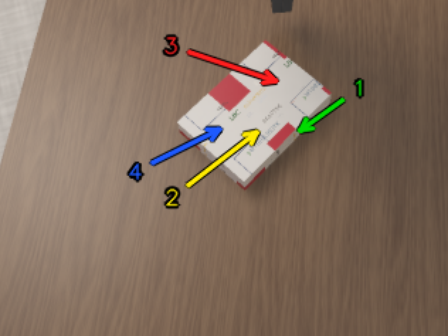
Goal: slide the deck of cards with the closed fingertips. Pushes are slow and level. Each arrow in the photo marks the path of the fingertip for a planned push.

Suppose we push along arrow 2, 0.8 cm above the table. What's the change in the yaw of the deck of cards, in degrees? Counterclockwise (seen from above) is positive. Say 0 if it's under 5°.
14
